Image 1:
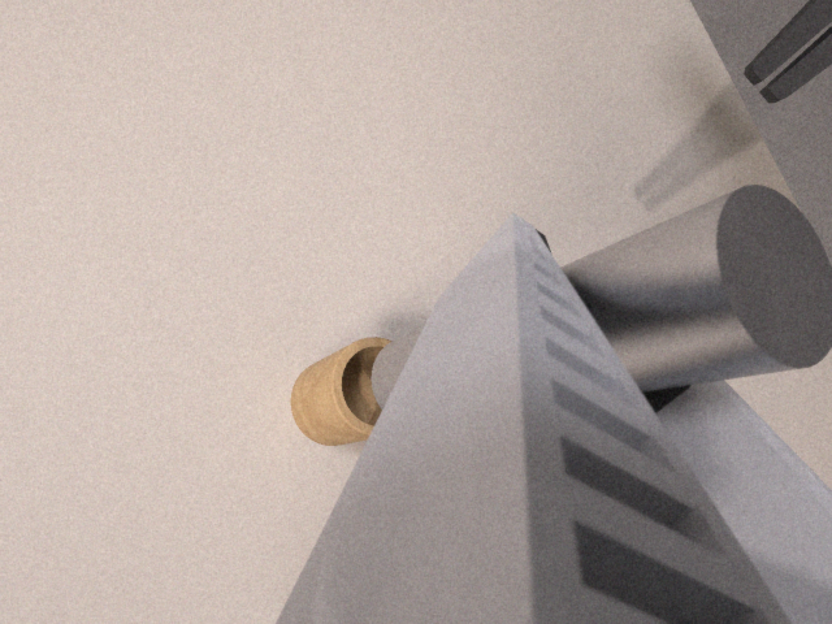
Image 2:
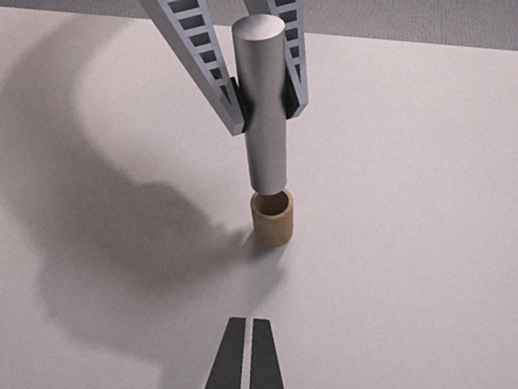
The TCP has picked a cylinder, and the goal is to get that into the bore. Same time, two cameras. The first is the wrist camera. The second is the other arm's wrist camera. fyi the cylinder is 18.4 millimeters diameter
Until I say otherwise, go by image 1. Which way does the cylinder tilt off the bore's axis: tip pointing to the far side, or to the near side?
far side
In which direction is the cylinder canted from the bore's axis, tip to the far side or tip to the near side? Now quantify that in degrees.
2.5° to the far side
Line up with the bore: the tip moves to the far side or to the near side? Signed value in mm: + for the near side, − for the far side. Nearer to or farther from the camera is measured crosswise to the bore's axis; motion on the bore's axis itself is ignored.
-1
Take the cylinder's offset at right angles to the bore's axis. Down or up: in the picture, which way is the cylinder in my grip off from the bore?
down
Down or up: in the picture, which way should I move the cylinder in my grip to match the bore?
up
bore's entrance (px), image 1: (379, 385)
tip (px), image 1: (412, 380)
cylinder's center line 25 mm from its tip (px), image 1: (476, 361)
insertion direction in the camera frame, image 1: [-0.49, 0.26, 0.83]
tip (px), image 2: (268, 181)
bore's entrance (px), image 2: (271, 201)
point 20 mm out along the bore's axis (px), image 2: (269, 177)
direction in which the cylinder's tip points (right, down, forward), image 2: [0.07, 0.64, 0.76]
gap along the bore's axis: 16 mm
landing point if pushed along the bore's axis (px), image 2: (269, 199)
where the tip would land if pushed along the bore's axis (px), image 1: (379, 391)
